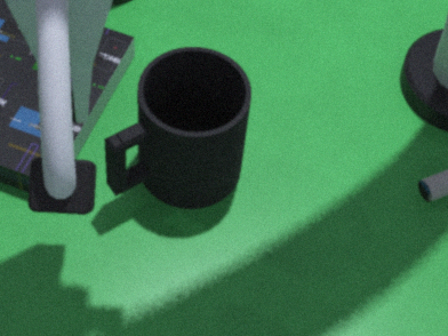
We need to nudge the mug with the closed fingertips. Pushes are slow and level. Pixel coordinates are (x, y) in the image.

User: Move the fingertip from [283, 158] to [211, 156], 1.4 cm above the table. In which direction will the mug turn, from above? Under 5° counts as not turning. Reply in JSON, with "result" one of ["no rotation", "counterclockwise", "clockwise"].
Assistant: {"result": "no rotation"}
